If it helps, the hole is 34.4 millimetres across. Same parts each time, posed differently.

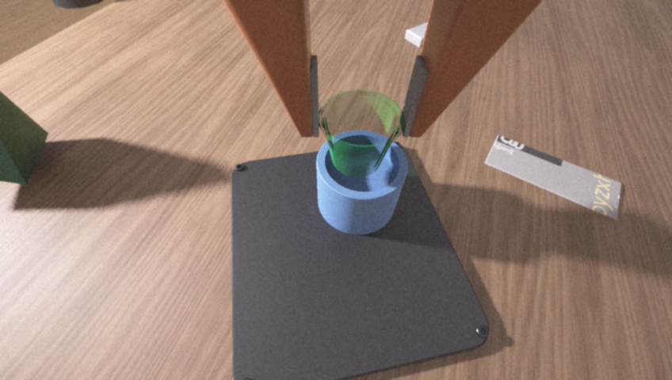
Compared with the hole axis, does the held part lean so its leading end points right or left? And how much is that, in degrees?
Right, 0.2°
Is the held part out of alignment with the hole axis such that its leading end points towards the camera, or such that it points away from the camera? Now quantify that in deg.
Away, 0.1°
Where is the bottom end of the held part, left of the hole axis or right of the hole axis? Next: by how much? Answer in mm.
Left, 2.7 mm
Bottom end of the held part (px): x=356, y=157
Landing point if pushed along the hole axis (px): x=356, y=161

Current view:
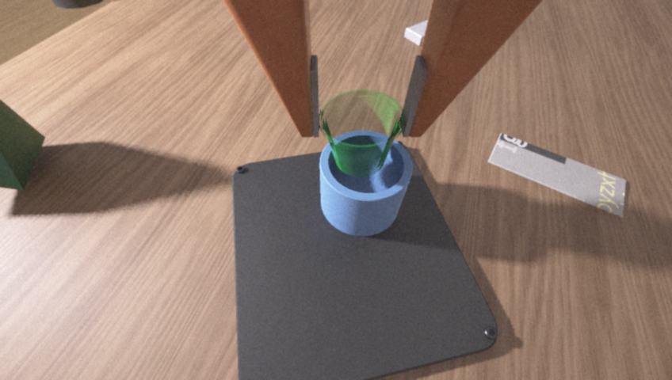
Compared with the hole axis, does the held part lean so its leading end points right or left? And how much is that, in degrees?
Right, 4.0°
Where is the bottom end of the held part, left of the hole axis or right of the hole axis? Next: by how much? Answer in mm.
Left, 2.9 mm
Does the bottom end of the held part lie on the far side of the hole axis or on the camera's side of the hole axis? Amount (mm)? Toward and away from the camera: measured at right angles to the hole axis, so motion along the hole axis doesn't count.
Far side, 1.2 mm
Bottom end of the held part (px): x=360, y=157
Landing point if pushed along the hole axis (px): x=359, y=159

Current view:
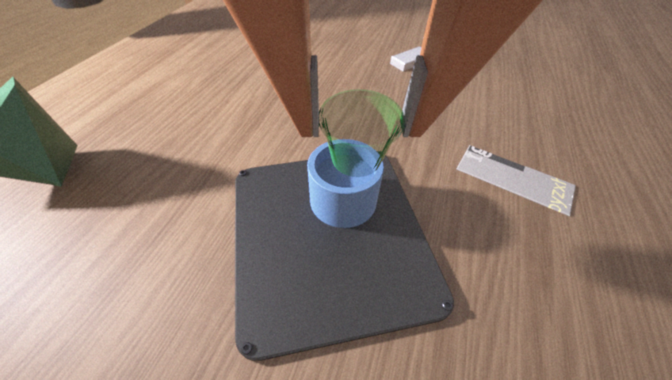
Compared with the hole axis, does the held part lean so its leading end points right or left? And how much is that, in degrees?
Left, 0.5°
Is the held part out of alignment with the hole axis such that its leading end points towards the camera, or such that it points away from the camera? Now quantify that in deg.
Away, 4.1°
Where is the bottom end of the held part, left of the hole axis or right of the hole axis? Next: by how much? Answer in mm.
Right, 5.1 mm
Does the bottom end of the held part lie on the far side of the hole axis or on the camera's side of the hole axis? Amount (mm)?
Camera's side, 17.6 mm
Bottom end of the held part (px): x=356, y=157
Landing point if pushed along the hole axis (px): x=353, y=189

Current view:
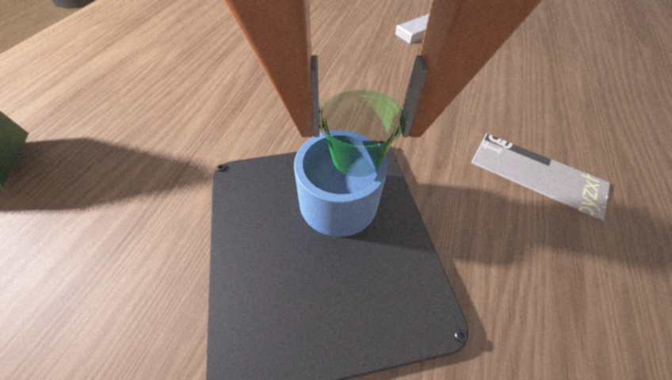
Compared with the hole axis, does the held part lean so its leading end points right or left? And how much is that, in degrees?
Right, 1.1°
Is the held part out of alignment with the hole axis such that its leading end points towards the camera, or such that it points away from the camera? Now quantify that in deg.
0.0°
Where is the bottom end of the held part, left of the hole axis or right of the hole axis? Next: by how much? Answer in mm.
Right, 7.2 mm
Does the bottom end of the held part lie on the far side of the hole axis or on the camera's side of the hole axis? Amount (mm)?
Far side, 3.5 mm
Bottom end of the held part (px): x=357, y=157
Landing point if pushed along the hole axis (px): x=357, y=158

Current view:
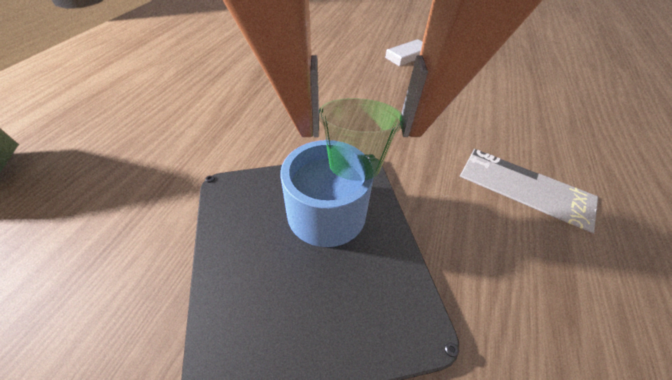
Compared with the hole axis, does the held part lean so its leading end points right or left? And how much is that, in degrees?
Left, 1.0°
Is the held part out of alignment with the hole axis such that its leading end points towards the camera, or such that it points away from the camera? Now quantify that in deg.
Towards, 13.0°
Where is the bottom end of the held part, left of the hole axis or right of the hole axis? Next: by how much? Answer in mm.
Right, 12.1 mm
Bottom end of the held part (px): x=354, y=166
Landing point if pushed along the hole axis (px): x=354, y=171

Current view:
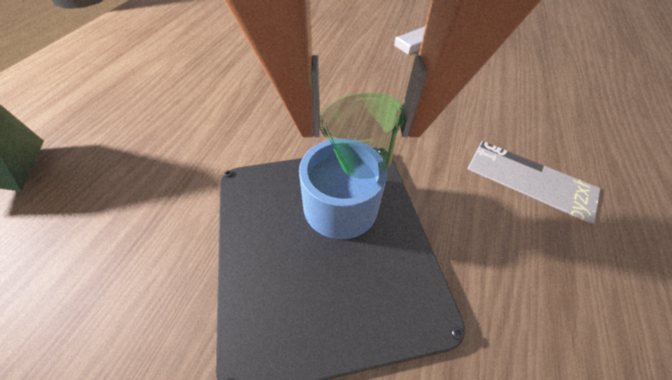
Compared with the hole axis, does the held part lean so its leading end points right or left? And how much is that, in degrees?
Right, 10.9°
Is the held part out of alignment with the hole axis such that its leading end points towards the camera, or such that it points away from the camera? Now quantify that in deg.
Towards, 5.4°
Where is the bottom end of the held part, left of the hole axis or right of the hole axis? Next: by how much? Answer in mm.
Right, 10.1 mm
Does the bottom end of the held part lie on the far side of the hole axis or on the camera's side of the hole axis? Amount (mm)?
Camera's side, 1.2 mm
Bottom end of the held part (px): x=365, y=161
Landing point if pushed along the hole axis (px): x=364, y=173

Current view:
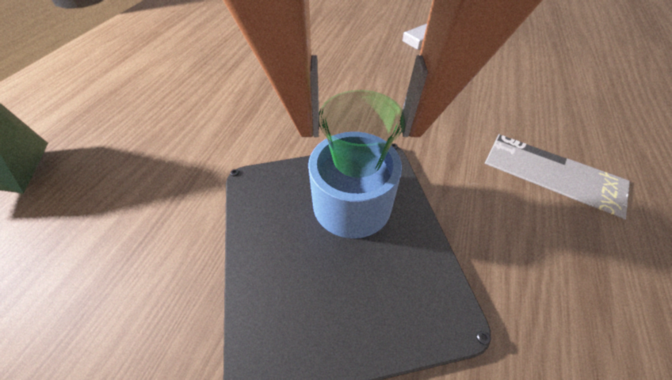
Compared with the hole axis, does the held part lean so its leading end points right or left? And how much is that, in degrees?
0.0°
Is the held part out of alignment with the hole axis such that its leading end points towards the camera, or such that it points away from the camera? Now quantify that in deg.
0.0°
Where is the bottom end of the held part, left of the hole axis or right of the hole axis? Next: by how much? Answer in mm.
Right, 1.2 mm
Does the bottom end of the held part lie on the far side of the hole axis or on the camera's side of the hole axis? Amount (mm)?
Far side, 2.3 mm
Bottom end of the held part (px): x=357, y=158
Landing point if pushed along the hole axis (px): x=357, y=159

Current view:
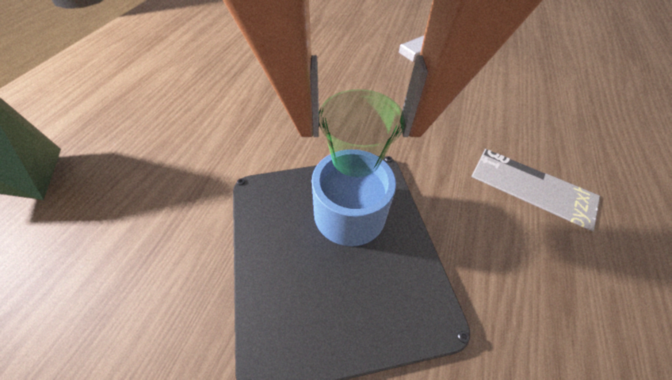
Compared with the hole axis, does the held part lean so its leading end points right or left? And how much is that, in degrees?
0.0°
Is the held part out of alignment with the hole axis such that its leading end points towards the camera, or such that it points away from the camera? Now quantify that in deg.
0.0°
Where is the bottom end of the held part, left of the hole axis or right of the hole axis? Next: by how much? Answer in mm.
0.0 mm
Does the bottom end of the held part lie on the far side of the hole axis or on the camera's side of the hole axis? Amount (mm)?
0.0 mm
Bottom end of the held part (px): x=356, y=157
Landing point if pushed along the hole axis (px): x=353, y=179
